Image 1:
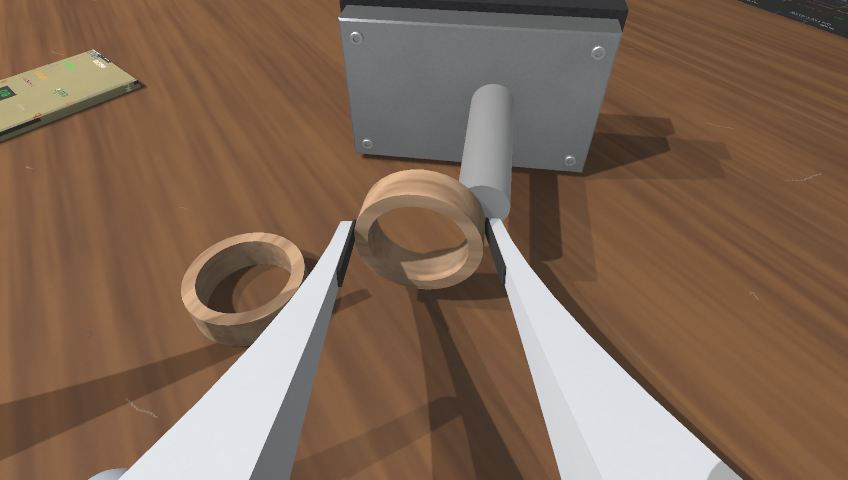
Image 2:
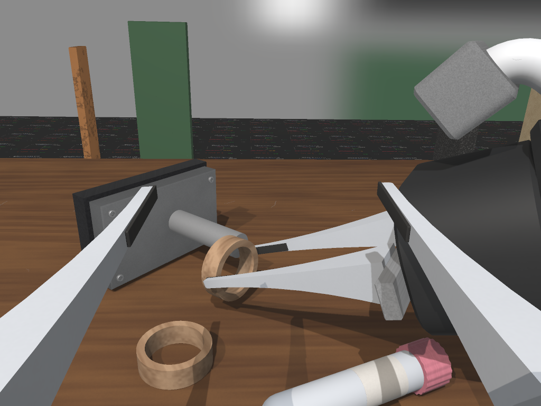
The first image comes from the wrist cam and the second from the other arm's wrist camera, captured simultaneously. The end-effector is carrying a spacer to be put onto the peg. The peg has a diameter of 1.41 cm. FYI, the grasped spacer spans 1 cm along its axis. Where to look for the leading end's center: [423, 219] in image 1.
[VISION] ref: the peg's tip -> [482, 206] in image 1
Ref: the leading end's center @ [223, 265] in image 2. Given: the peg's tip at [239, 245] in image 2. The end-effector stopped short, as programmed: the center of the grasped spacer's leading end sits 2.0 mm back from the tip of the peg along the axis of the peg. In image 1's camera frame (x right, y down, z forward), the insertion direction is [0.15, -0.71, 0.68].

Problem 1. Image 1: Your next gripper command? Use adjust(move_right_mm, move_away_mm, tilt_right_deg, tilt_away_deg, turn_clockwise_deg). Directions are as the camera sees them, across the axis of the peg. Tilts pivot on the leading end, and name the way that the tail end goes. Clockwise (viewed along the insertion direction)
adjust(14.6, -5.8, 0, 2, 0)
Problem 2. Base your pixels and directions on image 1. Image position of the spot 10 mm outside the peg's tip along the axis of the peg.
[479, 234]
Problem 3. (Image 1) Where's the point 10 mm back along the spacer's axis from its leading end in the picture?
[417, 245]
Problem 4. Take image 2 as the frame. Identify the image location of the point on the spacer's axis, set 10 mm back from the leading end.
[237, 270]
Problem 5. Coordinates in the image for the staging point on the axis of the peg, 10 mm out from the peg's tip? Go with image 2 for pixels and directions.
[253, 251]
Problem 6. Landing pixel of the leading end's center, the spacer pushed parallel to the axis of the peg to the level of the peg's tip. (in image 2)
[220, 263]
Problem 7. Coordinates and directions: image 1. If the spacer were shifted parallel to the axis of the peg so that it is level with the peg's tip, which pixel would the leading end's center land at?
[424, 214]
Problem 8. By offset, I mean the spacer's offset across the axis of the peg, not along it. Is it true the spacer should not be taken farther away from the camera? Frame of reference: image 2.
No
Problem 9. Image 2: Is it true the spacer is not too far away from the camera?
Yes
